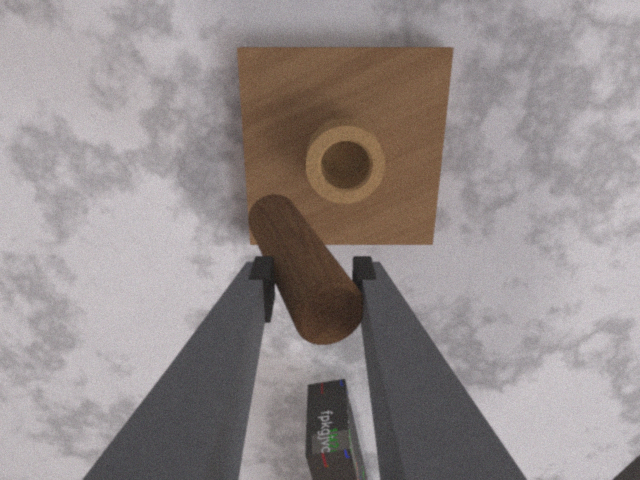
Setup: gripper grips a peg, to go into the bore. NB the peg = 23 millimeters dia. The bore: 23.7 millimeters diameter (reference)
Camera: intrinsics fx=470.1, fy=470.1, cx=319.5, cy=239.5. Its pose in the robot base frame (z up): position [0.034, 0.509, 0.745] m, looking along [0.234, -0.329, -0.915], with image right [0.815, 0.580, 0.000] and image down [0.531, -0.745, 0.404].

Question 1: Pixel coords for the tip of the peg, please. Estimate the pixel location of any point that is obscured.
[272, 216]

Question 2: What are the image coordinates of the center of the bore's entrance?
[345, 166]

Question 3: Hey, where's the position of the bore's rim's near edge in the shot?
[347, 141]

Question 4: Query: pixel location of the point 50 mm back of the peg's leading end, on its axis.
[301, 264]

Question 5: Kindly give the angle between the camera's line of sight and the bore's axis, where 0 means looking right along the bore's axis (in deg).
15°

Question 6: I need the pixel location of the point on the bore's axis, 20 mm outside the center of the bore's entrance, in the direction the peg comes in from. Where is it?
[347, 177]

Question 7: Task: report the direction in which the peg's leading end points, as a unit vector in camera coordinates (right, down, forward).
[-0.30, -0.40, 0.87]

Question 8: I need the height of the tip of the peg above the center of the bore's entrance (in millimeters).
17.5 mm

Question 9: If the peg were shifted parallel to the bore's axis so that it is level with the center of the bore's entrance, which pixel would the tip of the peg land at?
[275, 204]

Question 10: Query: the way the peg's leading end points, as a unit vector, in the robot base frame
[-0.25, -0.16, -0.95]

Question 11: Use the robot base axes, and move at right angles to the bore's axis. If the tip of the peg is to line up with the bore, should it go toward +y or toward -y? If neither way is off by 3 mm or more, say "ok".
+y

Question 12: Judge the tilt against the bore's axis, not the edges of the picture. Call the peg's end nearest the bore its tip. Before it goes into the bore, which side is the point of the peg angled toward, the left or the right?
It's angled toward the left.

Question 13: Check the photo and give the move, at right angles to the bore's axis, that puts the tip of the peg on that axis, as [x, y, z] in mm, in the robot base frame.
[16.7, 35.5, 0.0]

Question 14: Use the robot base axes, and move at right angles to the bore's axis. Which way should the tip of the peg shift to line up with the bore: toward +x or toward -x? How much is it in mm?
+x, 16.7 mm

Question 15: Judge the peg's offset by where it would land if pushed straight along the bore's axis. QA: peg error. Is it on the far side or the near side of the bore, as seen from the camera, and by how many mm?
Far side, 21.6 mm

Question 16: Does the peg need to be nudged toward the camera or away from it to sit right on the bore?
Toward it

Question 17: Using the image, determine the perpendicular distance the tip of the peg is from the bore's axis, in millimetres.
39.2 mm
